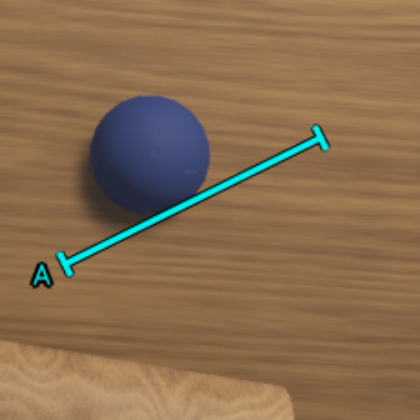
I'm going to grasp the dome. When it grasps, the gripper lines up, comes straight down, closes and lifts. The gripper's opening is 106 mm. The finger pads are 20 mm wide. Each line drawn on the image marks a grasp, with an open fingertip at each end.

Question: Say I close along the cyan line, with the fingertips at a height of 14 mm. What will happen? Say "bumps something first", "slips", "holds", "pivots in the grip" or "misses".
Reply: slips
